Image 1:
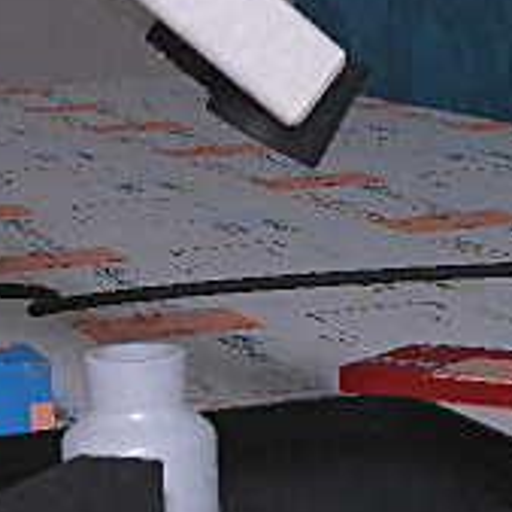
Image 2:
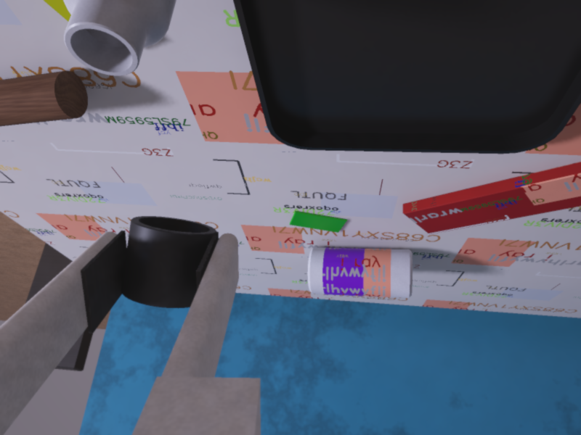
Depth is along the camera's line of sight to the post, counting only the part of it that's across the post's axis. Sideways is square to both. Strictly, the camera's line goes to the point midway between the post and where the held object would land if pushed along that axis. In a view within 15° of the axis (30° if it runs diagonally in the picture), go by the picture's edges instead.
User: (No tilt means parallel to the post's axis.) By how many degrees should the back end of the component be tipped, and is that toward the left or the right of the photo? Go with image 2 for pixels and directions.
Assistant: 7°, toward the left.
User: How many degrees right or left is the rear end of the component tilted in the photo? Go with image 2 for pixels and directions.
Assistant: 7° right.
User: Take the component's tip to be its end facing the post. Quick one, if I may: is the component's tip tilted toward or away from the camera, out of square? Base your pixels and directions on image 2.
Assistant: Toward
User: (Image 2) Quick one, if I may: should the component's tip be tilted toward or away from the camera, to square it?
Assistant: Away
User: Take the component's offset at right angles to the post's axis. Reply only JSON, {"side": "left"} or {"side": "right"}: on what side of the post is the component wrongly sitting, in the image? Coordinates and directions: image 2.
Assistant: {"side": "right"}
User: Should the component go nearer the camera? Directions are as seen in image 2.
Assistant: Yes
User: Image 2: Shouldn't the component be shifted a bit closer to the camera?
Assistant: Yes
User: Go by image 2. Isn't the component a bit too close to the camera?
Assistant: No
